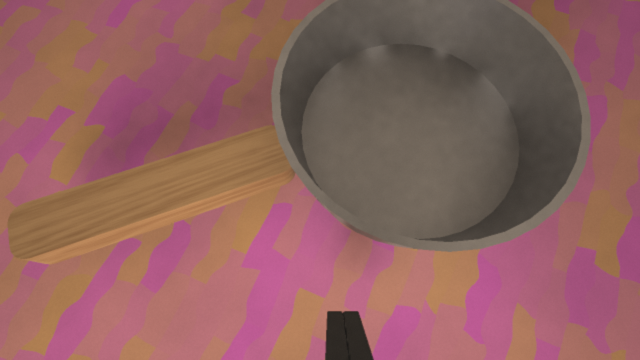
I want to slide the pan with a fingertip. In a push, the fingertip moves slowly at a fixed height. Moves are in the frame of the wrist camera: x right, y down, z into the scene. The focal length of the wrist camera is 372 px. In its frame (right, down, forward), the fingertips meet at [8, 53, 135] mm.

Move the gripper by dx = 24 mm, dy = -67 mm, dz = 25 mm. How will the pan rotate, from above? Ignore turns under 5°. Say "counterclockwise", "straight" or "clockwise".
straight

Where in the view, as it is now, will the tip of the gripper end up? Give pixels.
[395, 148]

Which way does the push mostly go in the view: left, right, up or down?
up

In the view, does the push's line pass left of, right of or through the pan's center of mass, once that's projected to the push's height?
Through it

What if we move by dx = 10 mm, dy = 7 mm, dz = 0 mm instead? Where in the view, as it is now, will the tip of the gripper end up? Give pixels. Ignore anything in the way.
[369, 345]

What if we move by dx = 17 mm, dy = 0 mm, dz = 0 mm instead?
[390, 326]
